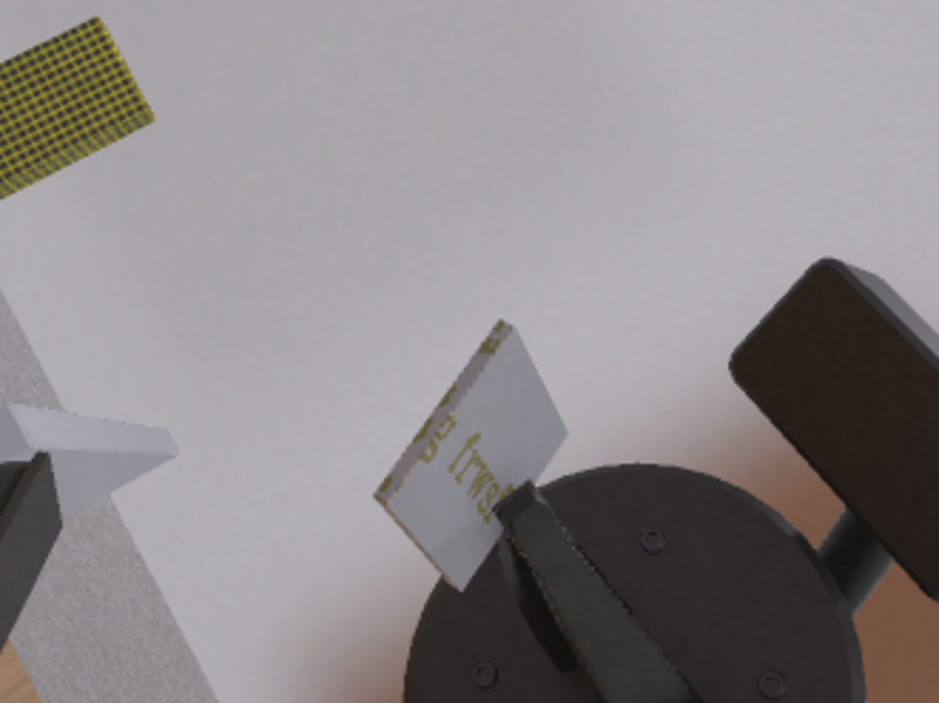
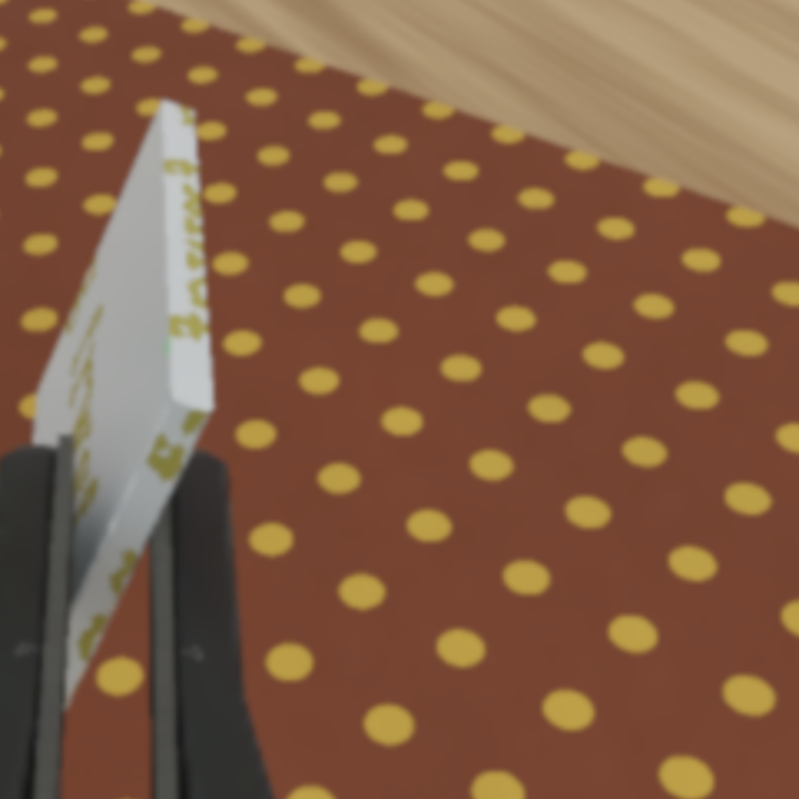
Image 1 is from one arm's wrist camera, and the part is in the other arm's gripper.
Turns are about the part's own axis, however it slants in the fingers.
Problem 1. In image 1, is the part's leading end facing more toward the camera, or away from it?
Toward
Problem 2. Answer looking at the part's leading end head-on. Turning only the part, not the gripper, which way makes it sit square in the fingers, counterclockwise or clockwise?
Clockwise
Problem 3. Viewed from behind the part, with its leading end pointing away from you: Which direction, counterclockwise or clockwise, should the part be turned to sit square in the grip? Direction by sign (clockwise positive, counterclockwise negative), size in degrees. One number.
-19
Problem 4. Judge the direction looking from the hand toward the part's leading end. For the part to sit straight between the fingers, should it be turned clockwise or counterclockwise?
Counterclockwise
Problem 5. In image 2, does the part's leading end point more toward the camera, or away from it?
Away
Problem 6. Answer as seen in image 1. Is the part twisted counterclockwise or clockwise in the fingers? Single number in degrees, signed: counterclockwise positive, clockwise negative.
19
